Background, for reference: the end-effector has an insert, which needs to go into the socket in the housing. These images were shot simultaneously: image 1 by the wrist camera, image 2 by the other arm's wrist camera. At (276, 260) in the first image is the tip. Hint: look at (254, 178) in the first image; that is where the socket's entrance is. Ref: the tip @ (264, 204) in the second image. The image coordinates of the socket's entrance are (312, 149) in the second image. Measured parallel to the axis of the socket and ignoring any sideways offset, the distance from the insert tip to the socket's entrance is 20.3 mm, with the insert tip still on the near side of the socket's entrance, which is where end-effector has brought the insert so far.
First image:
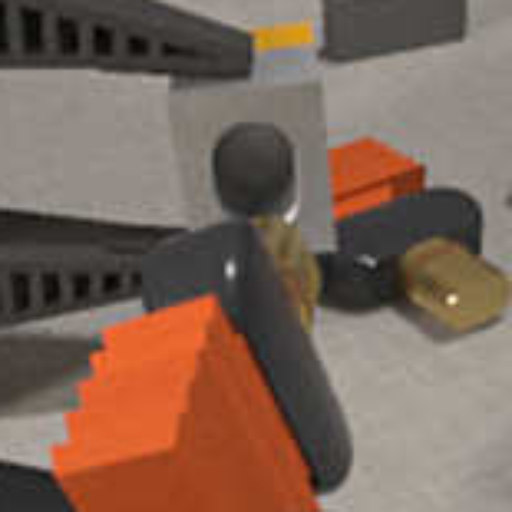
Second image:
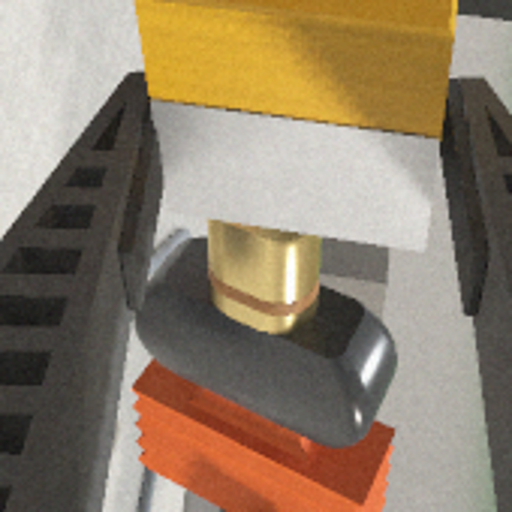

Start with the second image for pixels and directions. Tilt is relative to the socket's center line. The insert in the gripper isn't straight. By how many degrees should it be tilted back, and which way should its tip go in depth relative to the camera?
8°, tip toward the camera
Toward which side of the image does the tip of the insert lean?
Right
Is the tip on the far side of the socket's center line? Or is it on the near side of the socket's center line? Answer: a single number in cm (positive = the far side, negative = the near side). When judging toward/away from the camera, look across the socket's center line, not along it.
+0.48
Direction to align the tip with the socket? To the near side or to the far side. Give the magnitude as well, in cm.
Near side, 0.48 cm
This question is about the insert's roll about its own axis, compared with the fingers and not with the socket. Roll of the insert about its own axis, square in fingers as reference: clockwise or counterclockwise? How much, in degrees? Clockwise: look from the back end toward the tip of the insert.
Counterclockwise, 26 degrees
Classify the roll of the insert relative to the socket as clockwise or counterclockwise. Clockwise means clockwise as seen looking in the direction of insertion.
Counterclockwise
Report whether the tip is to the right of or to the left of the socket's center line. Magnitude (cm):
Left, 0.81 cm
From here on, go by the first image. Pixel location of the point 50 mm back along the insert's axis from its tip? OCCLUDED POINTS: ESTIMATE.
(241, 419)
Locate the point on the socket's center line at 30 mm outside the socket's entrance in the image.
(257, 245)
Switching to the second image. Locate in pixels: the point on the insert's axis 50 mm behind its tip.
(261, 382)
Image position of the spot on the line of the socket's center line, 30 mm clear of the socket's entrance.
(311, 258)
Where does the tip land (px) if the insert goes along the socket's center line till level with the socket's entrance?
(260, 127)
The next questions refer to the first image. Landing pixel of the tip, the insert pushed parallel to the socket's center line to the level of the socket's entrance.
(273, 215)
